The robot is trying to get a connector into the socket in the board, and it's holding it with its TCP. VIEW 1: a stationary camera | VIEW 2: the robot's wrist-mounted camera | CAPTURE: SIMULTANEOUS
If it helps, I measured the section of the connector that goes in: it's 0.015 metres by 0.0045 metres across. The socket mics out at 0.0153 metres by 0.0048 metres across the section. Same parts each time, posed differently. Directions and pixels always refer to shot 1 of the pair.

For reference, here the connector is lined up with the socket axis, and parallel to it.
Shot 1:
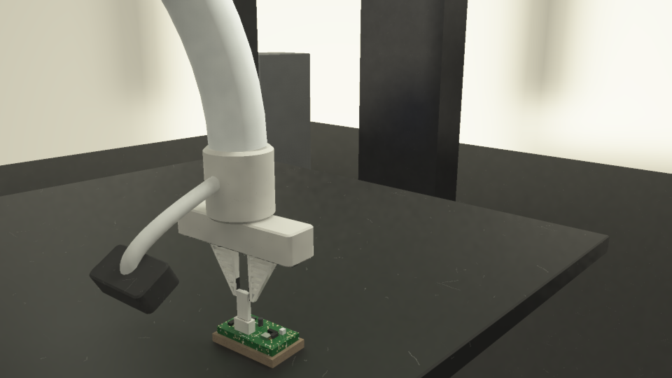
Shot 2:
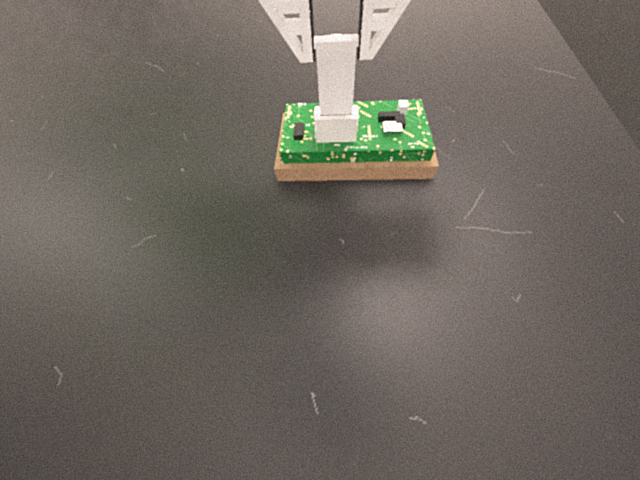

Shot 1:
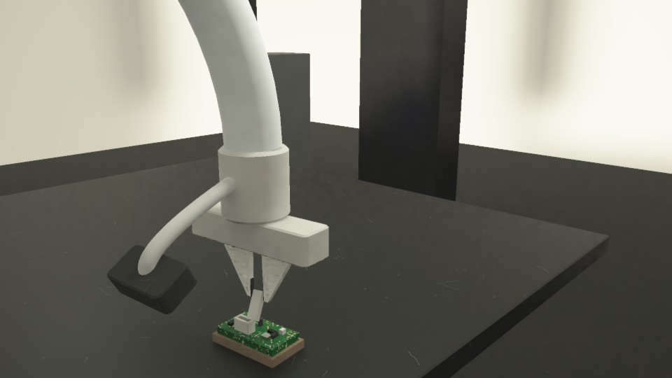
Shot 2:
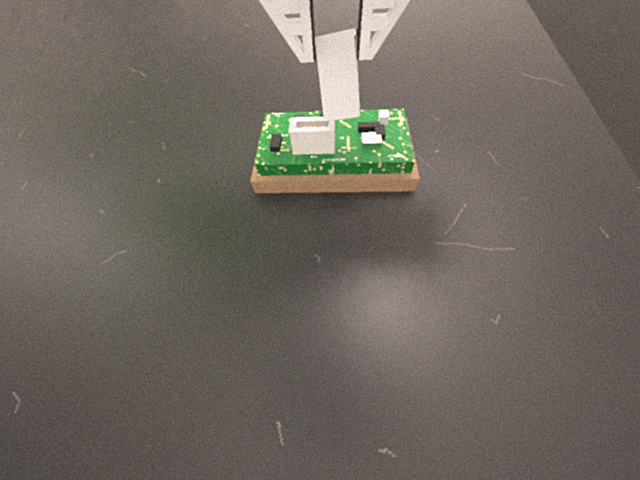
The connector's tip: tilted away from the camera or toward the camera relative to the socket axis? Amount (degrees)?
Toward, 25°
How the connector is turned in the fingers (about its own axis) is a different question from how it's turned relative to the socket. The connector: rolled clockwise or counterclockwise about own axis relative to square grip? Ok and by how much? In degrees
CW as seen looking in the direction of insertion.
Clockwise, 13°
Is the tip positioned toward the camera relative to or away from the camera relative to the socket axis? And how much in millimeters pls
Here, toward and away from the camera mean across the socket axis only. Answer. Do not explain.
Toward, 11 mm
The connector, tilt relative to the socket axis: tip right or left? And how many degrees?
Left, 16°
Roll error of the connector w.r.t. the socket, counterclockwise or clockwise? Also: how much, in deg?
Clockwise, 11°
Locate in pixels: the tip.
(252,320)
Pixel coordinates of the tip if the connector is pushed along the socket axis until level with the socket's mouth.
(252,323)
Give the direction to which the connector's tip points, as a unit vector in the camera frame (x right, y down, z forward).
[-0.21, 0.96, -0.21]
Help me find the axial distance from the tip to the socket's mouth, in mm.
3 mm
